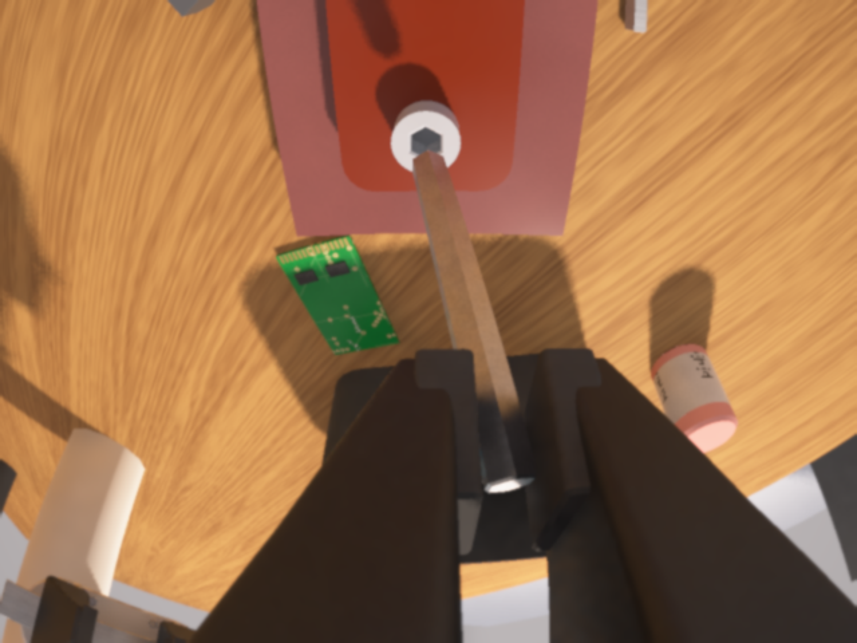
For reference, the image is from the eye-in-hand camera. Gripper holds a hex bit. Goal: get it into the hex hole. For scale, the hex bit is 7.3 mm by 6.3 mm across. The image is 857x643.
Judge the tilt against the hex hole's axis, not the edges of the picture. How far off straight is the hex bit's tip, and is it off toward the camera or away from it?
12°, toward the camera

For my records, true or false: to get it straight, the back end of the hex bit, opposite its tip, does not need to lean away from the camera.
True

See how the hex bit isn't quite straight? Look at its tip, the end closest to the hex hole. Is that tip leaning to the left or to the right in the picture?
Left

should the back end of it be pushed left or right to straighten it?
left

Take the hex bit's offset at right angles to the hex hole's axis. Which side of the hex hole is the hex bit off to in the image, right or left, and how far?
Right, 1 mm

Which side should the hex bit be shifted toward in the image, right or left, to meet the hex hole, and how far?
Left, 1 mm
